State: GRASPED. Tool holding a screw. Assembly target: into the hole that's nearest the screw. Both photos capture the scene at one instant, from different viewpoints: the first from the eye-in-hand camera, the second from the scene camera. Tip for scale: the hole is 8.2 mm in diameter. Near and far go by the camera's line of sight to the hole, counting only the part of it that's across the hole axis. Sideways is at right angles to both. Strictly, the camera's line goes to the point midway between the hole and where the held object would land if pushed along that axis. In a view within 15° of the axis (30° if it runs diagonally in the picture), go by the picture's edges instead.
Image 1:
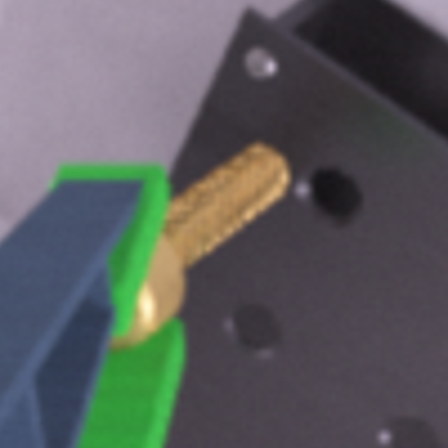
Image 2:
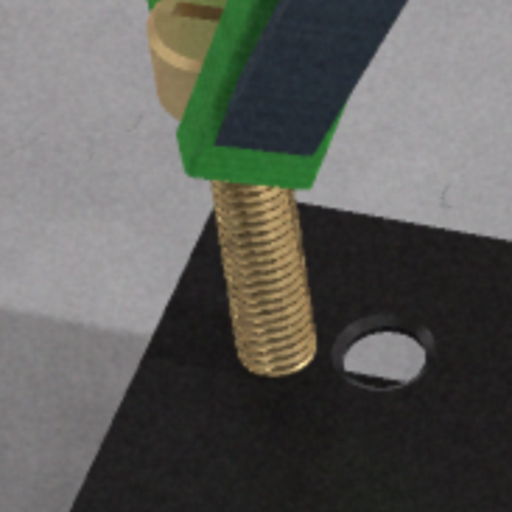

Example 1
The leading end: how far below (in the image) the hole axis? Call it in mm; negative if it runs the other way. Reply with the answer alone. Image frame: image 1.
-9.1
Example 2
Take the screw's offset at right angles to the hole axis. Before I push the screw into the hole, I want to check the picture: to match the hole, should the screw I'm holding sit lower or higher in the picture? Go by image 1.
lower
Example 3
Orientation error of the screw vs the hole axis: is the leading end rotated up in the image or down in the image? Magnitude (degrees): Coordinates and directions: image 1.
3.2° down
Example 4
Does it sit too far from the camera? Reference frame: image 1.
Yes.
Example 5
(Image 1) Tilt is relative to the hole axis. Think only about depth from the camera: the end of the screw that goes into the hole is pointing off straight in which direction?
Away from the camera
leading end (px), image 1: (264, 171)
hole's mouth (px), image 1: (330, 195)
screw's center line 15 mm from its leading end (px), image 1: (212, 209)
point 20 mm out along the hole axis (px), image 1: (266, 260)
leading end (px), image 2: (277, 351)
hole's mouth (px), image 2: (383, 351)
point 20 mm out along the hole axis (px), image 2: (367, 211)
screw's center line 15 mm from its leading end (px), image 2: (260, 239)
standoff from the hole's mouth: 0.4 mm
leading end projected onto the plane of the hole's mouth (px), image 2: (278, 354)
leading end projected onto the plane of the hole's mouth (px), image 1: (265, 170)
